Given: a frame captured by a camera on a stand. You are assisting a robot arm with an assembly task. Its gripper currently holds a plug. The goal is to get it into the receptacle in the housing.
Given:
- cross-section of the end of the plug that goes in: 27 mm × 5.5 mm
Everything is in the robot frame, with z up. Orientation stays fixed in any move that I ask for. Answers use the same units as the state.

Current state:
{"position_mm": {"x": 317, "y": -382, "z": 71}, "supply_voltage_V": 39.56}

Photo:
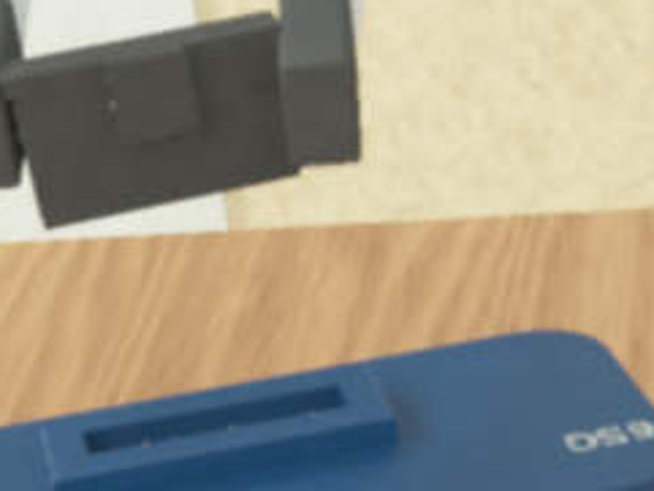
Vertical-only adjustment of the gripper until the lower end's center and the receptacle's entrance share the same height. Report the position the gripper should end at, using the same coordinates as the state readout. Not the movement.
{"x": 317, "y": -382, "z": 48}
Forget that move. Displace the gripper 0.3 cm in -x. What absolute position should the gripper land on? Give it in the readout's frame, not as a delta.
{"x": 314, "y": -382, "z": 71}
